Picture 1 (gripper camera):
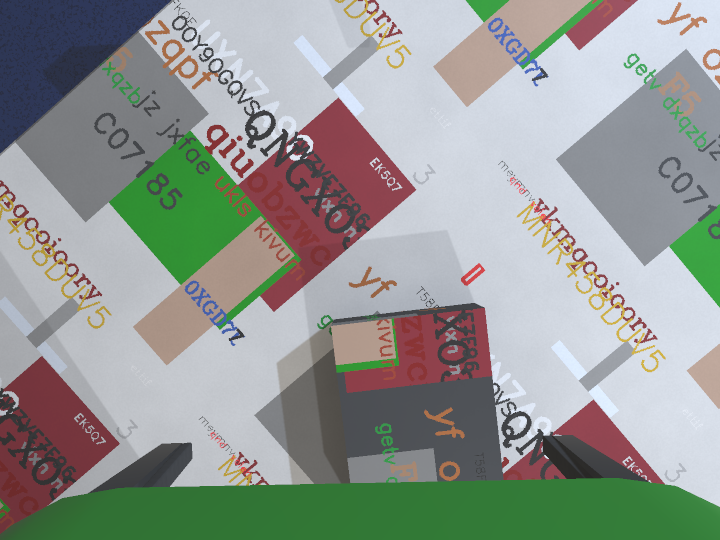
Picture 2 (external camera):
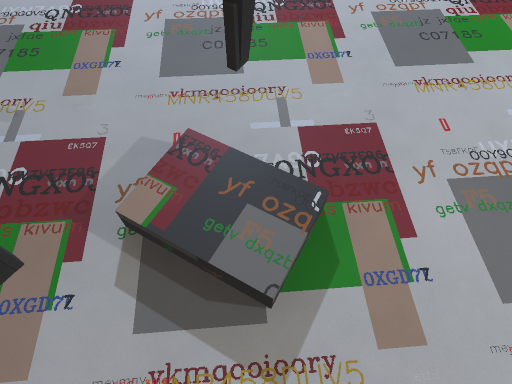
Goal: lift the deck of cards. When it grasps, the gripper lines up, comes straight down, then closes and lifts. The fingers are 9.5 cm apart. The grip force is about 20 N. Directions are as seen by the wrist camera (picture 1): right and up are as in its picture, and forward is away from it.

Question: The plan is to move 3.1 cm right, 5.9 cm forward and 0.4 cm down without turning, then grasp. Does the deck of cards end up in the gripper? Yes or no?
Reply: Yes

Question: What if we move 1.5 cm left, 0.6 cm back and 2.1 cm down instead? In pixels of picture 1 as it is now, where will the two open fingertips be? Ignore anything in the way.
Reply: (126, 539) and (492, 532)

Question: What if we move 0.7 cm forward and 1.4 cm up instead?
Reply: (202, 392) and (531, 385)

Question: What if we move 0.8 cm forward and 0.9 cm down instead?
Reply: (202, 471) and (531, 465)

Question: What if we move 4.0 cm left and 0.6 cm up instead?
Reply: (44, 429) and (392, 422)

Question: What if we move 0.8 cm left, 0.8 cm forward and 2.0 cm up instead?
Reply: (175, 370) and (502, 363)

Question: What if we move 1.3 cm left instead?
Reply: (145, 450) and (494, 443)

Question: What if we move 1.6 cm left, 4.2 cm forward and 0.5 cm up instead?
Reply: (190, 391) and (451, 385)
